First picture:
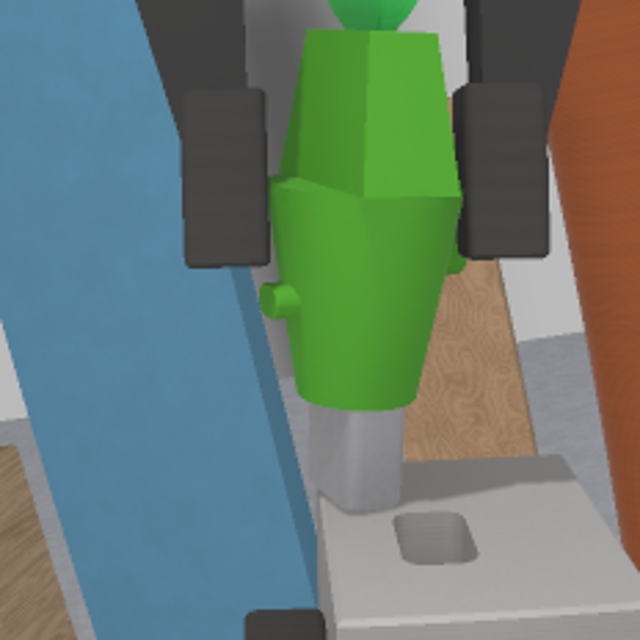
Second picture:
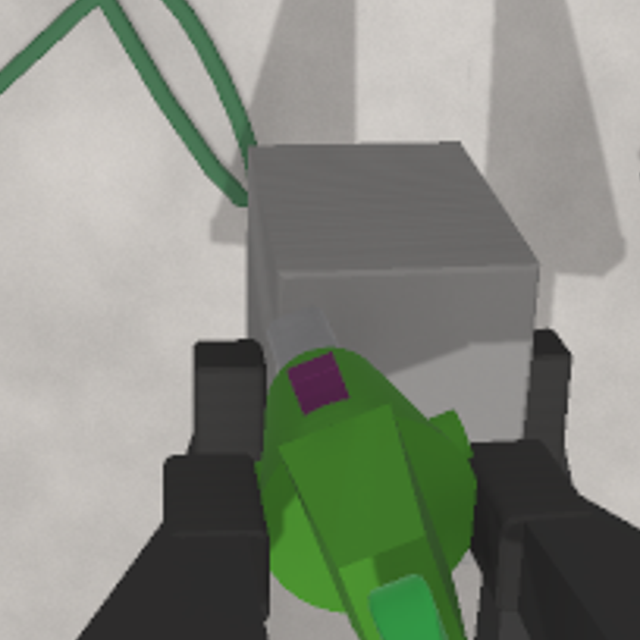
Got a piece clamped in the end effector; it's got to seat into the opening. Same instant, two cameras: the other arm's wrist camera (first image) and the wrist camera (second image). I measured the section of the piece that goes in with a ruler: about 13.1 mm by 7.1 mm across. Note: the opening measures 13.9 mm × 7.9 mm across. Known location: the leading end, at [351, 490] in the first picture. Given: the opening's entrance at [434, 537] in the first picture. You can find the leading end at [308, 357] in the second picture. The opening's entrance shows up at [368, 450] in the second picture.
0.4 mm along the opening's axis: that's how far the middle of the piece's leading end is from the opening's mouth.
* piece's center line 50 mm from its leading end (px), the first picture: [369, 43]
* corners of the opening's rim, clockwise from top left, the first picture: [390, 513], [461, 510], [482, 562], [404, 566]
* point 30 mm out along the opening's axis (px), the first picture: [435, 254]
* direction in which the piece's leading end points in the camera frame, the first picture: [-0.03, 0.97, 0.23]
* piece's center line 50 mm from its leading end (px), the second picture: [404, 611]
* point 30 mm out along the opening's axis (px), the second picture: [410, 596]
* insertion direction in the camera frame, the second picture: [-0.03, -0.30, 0.95]
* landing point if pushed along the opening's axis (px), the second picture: [308, 355]
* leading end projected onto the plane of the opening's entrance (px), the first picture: [351, 493]
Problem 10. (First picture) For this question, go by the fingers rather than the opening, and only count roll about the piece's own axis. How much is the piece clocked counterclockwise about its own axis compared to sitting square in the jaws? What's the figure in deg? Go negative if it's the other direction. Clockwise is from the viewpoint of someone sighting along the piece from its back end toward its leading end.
20.3
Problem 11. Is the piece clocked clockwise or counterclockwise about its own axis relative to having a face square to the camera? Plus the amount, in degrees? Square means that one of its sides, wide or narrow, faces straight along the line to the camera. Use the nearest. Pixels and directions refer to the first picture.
counterclockwise, 25.5 degrees
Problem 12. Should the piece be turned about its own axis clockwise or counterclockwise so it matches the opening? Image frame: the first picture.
clockwise
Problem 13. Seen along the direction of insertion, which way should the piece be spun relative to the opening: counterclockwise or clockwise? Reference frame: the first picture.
It should be spun clockwise.
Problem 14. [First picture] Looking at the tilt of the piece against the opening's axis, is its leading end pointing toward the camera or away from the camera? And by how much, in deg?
toward, 1.0 degrees
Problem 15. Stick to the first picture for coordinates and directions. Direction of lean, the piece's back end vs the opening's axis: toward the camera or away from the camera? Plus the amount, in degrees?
away, 1.0 degrees
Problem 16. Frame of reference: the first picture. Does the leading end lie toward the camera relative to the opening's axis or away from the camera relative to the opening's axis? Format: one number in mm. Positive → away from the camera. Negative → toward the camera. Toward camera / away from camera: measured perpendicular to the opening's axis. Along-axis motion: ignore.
12.4
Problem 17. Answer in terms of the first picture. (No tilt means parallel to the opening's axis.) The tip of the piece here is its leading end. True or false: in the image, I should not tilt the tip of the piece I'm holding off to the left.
True
